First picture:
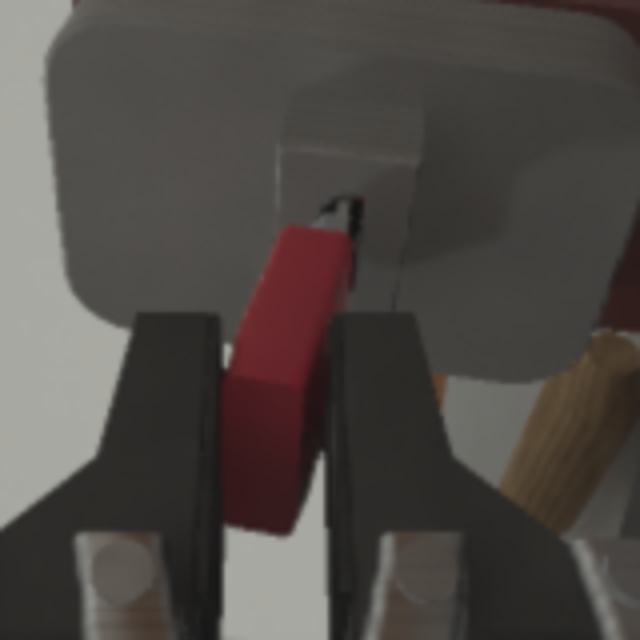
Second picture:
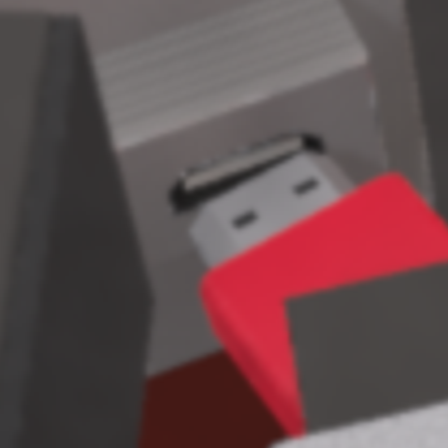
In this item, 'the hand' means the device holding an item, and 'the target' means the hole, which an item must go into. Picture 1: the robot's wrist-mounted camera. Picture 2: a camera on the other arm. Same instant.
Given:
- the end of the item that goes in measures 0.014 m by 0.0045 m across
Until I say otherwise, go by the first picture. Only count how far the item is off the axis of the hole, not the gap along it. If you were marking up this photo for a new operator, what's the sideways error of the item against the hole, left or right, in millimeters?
Left, 1.0 mm
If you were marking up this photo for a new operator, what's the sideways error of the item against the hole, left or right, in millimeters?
Left, 1.0 mm
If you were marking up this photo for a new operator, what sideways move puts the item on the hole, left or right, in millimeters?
Right, 1.0 mm
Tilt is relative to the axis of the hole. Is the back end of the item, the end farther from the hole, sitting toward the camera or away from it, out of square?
Toward the camera
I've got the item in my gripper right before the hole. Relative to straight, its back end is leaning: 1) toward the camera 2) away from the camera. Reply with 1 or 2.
1
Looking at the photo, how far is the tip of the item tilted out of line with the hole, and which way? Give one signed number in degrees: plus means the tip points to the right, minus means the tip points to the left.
5°
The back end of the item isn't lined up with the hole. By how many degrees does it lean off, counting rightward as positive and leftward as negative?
-5°
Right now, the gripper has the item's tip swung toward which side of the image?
Right
